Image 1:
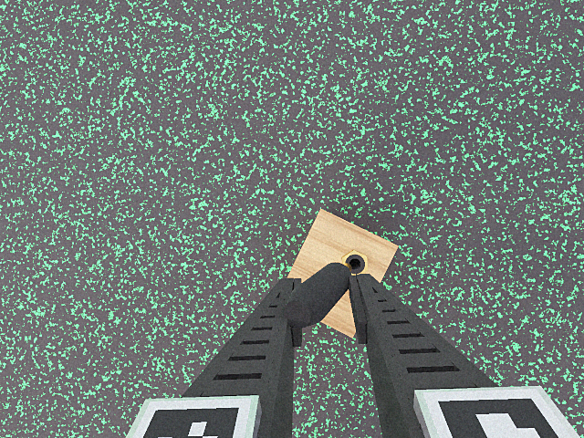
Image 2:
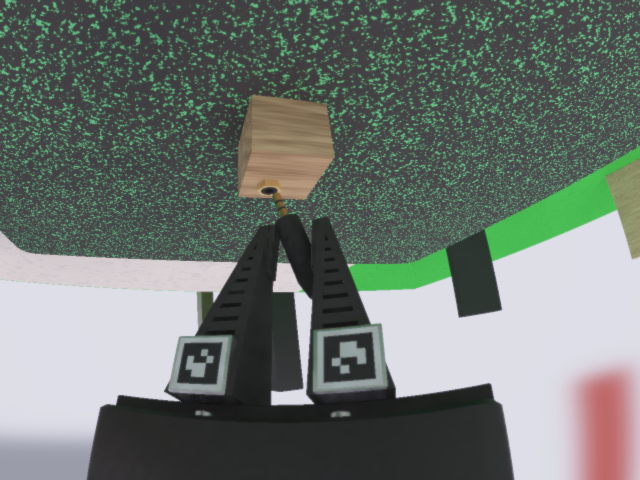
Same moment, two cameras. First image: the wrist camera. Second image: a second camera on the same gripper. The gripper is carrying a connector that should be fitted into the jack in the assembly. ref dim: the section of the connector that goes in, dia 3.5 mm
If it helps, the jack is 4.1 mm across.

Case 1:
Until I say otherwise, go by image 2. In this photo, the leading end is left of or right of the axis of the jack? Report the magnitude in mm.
2.6 mm right
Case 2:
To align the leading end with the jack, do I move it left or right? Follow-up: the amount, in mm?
2.6 mm left
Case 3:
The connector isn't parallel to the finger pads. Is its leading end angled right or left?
Left
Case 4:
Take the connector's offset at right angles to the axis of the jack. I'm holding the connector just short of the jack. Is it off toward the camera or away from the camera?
It's off toward the camera.
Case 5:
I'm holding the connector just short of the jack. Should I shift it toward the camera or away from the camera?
I should shift it away from the camera.
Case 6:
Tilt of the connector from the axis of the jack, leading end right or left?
Left
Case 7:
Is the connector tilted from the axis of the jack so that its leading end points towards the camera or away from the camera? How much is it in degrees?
10.2° away
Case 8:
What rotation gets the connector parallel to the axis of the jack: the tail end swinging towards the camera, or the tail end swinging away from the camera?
Away
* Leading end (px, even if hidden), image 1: (347, 267)
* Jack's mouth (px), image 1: (355, 264)
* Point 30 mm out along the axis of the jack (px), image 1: (363, 277)
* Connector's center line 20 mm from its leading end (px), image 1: (330, 283)
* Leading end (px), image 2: (275, 194)
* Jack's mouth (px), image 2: (269, 190)
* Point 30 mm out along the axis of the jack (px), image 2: (273, 260)
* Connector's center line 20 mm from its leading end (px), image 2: (292, 234)
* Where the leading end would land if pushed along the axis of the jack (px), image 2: (275, 188)
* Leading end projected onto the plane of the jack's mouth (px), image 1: (346, 266)
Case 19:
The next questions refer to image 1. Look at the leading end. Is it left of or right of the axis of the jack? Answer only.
Left
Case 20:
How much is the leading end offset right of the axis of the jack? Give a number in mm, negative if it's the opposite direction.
-2.9
